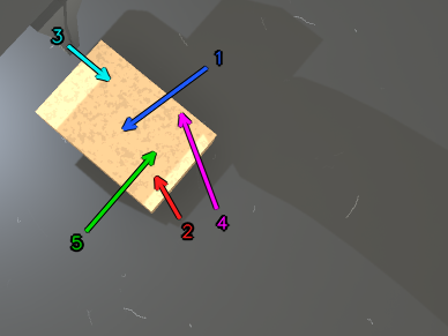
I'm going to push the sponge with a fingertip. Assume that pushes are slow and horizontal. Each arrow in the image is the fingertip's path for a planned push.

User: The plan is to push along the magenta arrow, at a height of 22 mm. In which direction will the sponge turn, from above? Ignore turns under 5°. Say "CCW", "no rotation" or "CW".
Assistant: CCW
